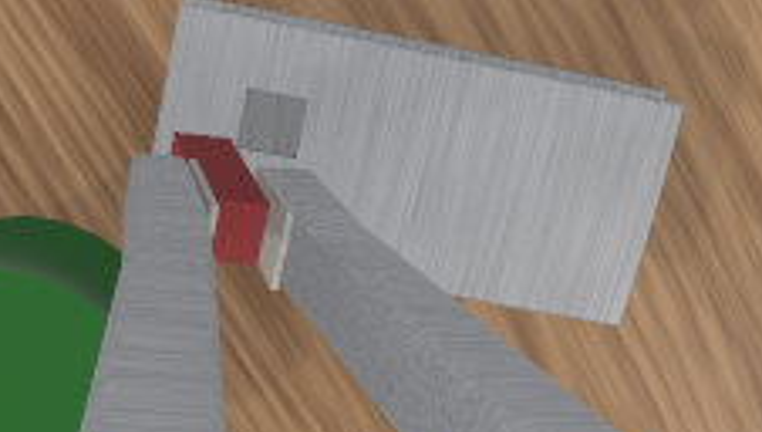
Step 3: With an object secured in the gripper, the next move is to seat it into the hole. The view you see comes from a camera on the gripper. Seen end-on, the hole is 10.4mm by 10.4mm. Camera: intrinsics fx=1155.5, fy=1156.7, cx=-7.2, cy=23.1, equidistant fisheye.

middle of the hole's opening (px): [271, 123]
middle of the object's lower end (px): [197, 162]
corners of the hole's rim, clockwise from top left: [247, 87], [308, 99], [295, 159], [235, 146]
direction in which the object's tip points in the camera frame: [0.00, -0.23, 0.97]
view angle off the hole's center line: 14°

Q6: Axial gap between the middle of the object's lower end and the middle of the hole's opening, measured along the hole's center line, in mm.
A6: Hard to tell from nearly end-on: about 5 to 25 mm. A side view would help.
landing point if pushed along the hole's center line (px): [201, 150]
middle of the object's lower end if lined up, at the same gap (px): [270, 134]

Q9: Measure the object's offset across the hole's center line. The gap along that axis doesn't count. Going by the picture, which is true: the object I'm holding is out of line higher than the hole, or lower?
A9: lower

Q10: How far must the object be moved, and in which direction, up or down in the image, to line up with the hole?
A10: 5.3 mm up

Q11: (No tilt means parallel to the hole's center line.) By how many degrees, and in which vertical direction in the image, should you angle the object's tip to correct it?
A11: 4° down

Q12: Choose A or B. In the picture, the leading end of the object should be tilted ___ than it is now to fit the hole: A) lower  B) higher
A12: A
